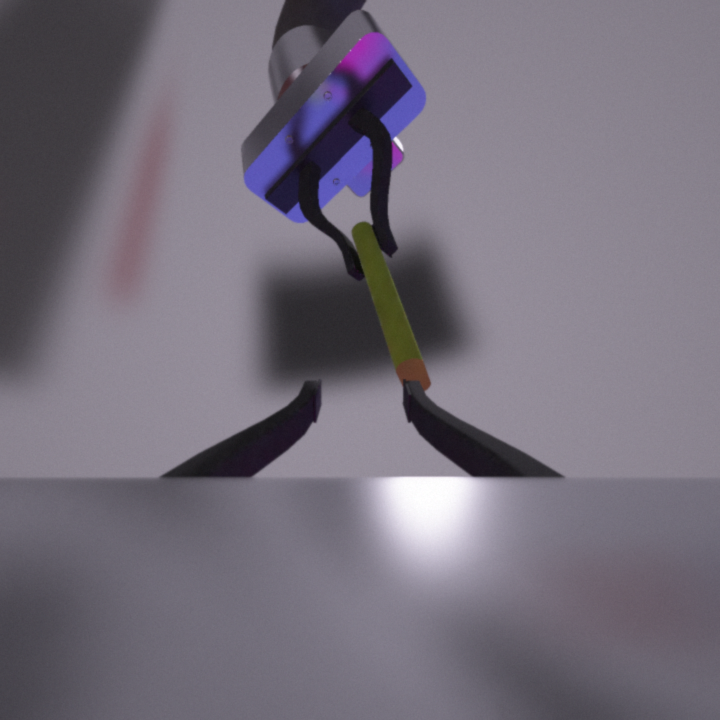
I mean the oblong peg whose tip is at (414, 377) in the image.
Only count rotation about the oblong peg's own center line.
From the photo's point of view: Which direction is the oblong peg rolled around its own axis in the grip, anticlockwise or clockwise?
Clockwise

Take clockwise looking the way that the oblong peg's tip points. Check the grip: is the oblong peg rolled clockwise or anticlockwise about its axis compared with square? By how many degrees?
24 degrees anticlockwise

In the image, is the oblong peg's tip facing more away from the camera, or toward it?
Toward
